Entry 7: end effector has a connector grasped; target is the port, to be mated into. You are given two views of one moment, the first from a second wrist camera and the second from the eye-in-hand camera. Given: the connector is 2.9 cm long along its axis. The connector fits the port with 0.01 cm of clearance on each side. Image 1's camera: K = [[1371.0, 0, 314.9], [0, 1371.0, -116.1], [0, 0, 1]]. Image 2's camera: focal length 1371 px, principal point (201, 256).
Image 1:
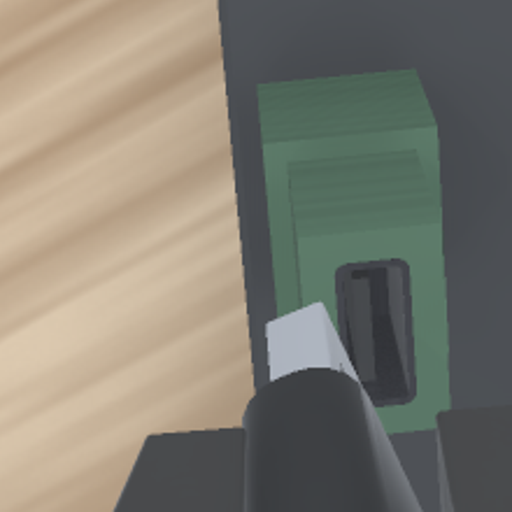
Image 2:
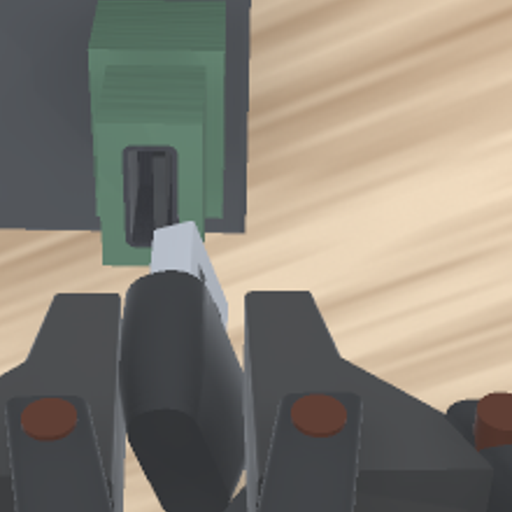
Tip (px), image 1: (323, 375)
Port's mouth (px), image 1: (376, 335)
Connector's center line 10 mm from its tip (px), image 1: (337, 464)
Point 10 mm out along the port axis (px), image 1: (392, 413)
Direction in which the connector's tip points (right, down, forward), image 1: [-0.08, -0.25, 0.97]
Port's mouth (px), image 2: (151, 197)
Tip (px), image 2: (191, 267)
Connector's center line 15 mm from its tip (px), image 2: (185, 360)
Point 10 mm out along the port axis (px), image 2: (145, 250)
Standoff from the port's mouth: 8.8 mm
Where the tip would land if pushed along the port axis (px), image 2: (194, 220)
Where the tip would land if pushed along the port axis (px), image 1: (314, 308)
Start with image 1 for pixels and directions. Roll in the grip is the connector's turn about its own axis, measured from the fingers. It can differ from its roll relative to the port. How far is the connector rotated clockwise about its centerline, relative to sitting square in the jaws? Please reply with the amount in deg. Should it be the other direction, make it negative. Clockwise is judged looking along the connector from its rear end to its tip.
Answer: -18
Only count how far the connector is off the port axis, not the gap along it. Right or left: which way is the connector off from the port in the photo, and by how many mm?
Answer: Left, 4.5 mm
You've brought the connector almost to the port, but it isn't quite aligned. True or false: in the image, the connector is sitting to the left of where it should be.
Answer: True
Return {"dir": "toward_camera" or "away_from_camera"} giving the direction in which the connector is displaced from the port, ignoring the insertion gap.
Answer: {"dir": "toward_camera"}
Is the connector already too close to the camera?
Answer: Yes
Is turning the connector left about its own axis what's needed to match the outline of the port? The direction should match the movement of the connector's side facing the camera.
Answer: No
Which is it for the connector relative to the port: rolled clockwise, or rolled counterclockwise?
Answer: Counterclockwise
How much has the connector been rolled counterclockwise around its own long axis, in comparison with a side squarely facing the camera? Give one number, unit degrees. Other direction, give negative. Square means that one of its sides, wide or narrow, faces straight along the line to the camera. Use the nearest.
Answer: 15
